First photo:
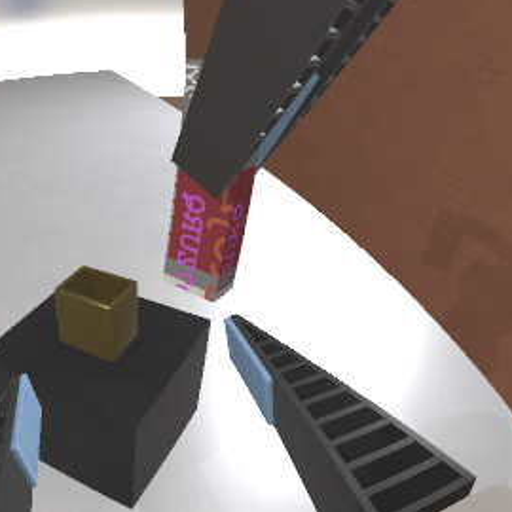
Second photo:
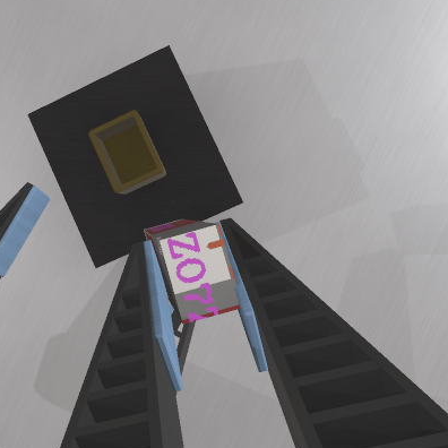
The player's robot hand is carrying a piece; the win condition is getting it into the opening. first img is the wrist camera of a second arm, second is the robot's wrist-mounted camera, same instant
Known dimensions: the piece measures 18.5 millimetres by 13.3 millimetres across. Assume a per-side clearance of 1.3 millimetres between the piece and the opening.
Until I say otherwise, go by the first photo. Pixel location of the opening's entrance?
(96, 285)

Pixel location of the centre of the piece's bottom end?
(197, 284)

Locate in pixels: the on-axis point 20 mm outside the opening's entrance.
(93, 236)

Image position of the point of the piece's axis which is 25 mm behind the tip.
(210, 209)

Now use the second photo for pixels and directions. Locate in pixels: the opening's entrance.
(125, 151)

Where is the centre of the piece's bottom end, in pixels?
(170, 251)

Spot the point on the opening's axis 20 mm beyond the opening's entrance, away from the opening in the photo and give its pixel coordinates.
(118, 145)

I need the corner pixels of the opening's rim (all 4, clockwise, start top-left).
(93, 134), (133, 115), (157, 168), (117, 186)

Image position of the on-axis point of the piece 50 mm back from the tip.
(190, 266)

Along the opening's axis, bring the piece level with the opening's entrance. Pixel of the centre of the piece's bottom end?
(171, 248)

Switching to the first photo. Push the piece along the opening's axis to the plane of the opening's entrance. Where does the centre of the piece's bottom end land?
(194, 315)

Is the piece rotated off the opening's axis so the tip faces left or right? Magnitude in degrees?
Left, 6°

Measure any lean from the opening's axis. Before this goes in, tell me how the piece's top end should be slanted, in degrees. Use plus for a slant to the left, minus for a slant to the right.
+6°

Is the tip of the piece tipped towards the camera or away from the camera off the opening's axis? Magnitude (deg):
Towards, 5°

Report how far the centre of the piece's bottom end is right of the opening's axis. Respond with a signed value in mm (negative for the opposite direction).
34

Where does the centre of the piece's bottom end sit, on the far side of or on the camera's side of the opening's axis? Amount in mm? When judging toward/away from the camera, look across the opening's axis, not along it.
Camera's side, 17 mm

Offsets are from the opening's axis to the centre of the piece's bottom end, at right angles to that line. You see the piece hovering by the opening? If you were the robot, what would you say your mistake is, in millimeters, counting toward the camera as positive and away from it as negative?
+17 mm

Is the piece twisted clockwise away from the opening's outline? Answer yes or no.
Yes
